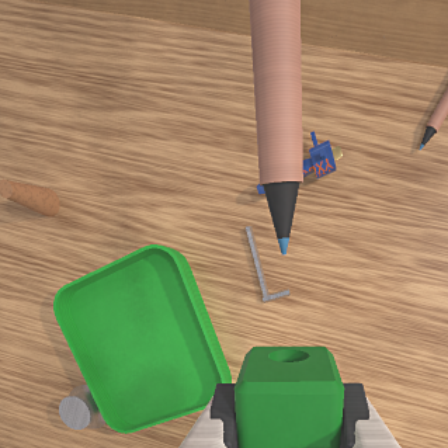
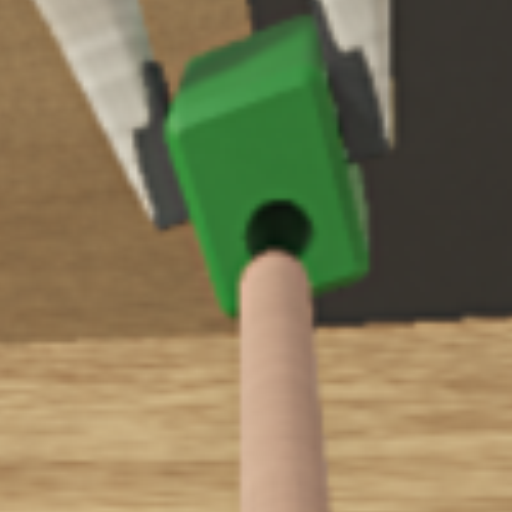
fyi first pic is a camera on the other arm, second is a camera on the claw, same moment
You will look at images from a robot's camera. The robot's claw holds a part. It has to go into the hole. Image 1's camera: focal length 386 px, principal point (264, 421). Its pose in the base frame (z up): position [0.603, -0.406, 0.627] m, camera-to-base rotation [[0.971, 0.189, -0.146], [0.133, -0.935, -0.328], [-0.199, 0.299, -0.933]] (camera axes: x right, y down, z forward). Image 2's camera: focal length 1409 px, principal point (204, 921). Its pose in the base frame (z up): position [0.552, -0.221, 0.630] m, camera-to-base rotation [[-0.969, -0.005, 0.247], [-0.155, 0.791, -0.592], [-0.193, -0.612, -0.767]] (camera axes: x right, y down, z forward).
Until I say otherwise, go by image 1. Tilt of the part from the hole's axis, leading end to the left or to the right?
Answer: Right
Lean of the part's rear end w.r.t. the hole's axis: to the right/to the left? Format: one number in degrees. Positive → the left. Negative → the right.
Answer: 2
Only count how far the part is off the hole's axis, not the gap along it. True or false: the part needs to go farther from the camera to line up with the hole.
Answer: True
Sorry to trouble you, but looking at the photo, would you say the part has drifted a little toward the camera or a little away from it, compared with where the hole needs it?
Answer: toward
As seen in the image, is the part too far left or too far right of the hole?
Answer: Too far left
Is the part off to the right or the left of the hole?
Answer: It's off to the left.
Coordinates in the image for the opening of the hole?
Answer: (288, 355)
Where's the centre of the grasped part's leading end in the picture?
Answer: (283, 255)
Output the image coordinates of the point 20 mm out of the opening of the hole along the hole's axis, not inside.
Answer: (289, 268)
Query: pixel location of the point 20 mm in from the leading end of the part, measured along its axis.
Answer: (279, 137)
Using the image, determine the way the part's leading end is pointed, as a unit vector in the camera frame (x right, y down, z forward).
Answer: [0.06, 0.89, 0.44]
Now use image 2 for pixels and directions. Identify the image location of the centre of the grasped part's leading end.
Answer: (273, 255)
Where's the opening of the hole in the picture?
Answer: (279, 236)
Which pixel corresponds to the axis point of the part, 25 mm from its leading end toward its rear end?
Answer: (276, 325)
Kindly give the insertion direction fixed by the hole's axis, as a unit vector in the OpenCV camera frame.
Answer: [0.06, -0.67, 0.74]
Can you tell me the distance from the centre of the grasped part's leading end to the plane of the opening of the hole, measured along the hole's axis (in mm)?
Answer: 23
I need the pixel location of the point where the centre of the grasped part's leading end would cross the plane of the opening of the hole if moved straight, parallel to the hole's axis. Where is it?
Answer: (277, 203)
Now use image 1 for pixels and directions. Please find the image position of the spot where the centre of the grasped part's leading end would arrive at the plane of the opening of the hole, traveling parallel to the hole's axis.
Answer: (284, 361)
